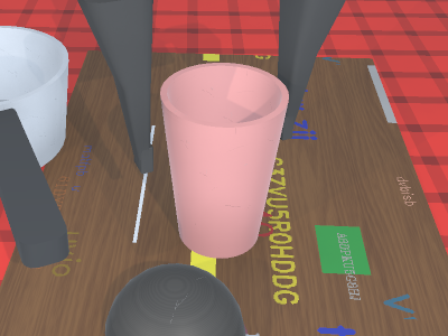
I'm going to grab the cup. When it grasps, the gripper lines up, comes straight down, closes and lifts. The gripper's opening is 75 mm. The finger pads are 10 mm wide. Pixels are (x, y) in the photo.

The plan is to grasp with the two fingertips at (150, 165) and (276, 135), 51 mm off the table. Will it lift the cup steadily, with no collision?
Yes.
